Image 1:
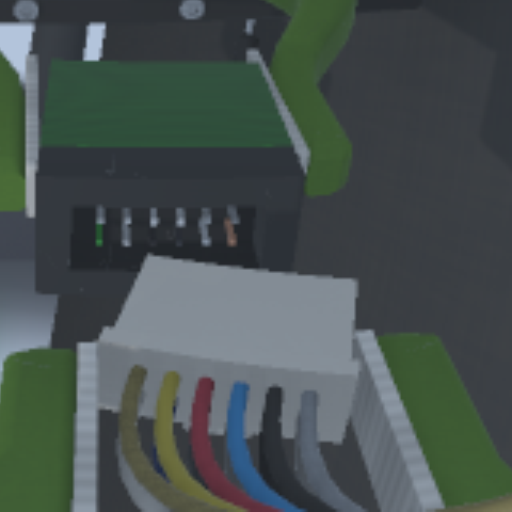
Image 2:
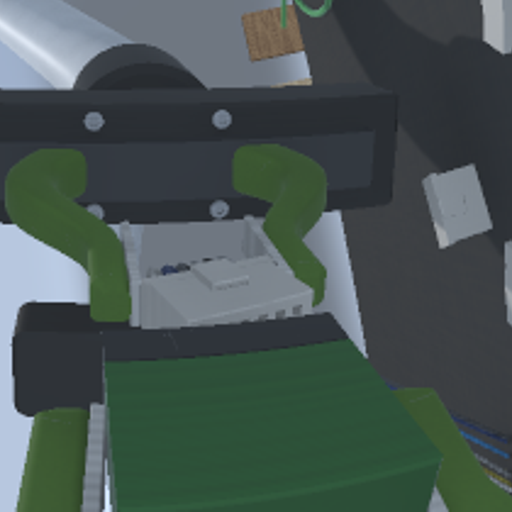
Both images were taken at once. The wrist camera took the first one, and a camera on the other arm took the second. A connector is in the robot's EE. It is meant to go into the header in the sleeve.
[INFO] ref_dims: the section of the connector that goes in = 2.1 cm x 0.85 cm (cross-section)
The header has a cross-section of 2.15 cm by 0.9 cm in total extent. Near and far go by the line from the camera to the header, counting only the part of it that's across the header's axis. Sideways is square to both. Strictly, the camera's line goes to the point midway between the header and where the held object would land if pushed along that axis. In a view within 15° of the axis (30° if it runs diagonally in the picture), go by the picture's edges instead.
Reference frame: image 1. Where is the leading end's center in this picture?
[247, 299]
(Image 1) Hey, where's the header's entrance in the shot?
[167, 240]
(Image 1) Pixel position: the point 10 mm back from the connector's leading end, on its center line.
[231, 361]
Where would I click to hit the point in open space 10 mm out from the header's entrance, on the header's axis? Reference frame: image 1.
[174, 294]
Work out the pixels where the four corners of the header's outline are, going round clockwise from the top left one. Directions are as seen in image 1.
[70, 206], [268, 205], [260, 269], [69, 269]
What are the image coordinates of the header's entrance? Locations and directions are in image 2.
[216, 376]
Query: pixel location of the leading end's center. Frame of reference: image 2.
[253, 330]
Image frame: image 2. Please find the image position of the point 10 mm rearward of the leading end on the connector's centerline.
[220, 303]
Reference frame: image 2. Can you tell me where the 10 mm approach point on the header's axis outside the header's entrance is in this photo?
[203, 339]
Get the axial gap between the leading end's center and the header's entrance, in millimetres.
10.8 mm
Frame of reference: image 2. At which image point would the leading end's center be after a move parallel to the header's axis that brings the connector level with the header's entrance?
[272, 368]
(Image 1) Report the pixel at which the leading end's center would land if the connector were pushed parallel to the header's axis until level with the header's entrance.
[234, 241]
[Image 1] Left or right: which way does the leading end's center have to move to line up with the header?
left
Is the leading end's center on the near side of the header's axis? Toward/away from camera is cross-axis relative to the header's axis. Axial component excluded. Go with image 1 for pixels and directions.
no
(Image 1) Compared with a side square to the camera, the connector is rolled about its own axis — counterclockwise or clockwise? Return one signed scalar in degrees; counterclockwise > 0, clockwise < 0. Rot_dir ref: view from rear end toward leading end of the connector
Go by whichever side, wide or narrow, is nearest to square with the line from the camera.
5.0
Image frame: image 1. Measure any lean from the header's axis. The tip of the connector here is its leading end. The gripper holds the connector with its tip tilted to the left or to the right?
The tip is tilted to the right.
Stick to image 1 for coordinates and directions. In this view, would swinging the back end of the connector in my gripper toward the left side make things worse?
Yes
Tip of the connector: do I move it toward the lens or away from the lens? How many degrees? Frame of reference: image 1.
Toward the lens, 3.9°
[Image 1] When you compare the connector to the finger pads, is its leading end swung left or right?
right
